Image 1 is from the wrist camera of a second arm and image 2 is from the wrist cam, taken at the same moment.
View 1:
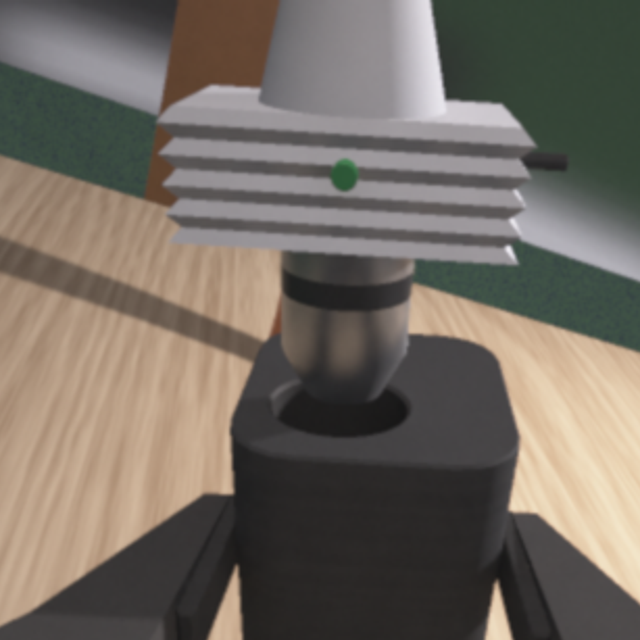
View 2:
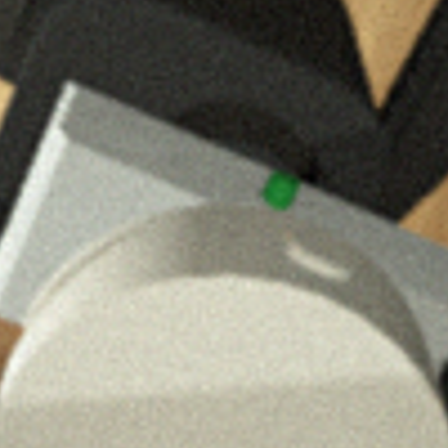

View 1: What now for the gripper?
It's lined up and straight, so guide it straight in.
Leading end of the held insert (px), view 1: [343, 387]
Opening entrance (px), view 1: [340, 403]
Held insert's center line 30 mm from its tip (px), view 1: [352, 114]
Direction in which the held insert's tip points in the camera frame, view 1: [-0.05, 0.83, 0.56]
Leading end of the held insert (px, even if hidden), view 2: [225, 203]
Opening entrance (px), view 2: [229, 195]
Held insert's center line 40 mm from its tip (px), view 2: [220, 384]
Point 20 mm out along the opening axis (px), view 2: [227, 273]
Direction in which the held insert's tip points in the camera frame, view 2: [0.02, -0.40, 0.92]
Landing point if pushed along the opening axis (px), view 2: [225, 196]
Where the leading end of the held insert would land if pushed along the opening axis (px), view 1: [342, 402]
